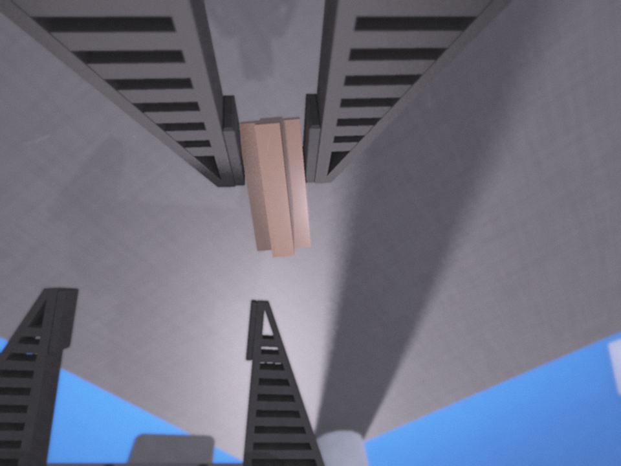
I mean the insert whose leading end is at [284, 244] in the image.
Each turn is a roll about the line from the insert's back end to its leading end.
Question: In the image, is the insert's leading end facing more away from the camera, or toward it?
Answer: away
